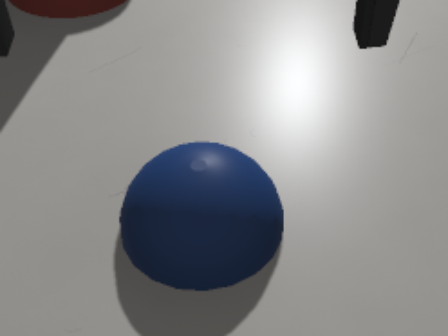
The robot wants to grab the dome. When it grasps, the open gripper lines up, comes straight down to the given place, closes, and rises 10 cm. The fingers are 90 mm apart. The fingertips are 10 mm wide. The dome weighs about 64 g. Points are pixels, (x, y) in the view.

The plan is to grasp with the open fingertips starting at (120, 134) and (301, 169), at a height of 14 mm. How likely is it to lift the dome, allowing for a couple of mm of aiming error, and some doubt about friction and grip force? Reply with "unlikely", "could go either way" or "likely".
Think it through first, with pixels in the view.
Way in: clear.
The fingers overlap it by 11 mm from their tips.
They only catch its edge, so the first finger pushes it aside.
Answer: unlikely
